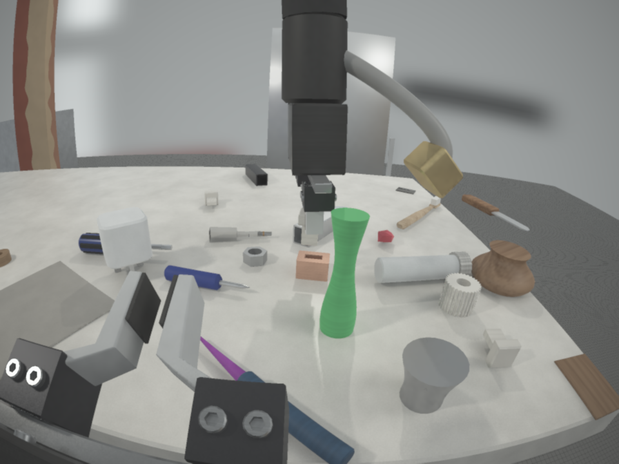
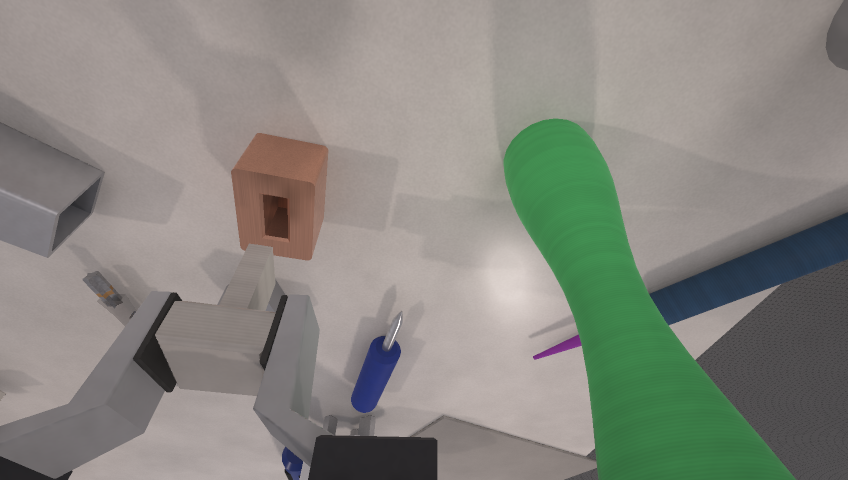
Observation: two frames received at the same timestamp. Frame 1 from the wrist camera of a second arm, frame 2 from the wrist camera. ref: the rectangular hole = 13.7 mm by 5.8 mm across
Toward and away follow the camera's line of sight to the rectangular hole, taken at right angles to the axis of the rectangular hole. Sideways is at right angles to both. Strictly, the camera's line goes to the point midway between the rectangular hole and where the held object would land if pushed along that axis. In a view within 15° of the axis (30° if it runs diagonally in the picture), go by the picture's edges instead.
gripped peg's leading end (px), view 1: [309, 244]
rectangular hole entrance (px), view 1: [313, 256]
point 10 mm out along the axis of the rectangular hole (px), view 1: [314, 246]
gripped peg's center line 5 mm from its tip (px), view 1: [309, 238]
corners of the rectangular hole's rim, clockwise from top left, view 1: [305, 254], [322, 256], [321, 259], [305, 257]
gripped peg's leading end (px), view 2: [263, 263]
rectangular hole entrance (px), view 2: [275, 219]
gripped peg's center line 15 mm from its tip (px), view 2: [241, 314]
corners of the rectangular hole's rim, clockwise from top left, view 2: [261, 195], [286, 200], [287, 240], [264, 236]
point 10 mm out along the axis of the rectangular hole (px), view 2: [263, 246]
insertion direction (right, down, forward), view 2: [0.00, -0.68, 0.74]
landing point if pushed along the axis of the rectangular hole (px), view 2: [276, 231]
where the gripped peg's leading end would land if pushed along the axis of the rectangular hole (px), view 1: [308, 256]

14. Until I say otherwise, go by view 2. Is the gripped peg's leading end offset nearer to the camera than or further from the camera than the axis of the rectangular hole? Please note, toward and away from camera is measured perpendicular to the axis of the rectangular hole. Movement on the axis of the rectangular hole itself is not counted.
further

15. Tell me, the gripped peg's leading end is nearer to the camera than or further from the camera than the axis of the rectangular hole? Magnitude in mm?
4 mm further

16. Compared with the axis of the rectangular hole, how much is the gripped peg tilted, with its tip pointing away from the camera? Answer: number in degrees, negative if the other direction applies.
0

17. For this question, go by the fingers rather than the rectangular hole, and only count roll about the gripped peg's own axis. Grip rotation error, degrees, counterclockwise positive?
-10°

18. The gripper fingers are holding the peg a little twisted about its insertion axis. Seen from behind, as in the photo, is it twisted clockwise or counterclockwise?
Clockwise

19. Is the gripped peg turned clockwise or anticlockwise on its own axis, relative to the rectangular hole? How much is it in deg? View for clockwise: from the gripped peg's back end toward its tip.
1° anticlockwise

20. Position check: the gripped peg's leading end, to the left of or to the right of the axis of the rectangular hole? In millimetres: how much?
2 mm right
